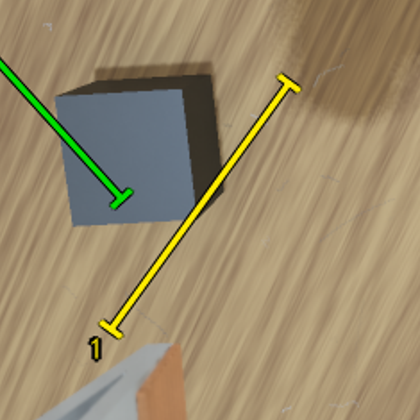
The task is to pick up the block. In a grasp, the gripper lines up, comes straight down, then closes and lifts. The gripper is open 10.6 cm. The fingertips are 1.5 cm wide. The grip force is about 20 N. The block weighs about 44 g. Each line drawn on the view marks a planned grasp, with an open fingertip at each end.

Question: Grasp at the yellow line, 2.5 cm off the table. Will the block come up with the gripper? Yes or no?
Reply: No
